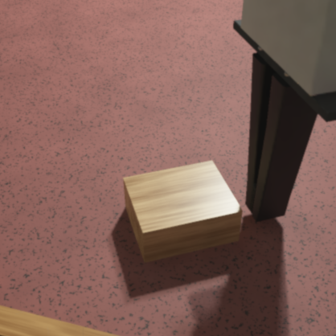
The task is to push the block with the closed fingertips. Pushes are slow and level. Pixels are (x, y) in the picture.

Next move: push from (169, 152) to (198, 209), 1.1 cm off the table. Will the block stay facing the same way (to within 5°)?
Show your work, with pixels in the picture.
In the picture, it goes mostly down.
The center of mass is at (180, 208).
The push's line passes right of the center of mass.
Pushing down, right of the center of mass, turns it clockwise.
Answer: No.
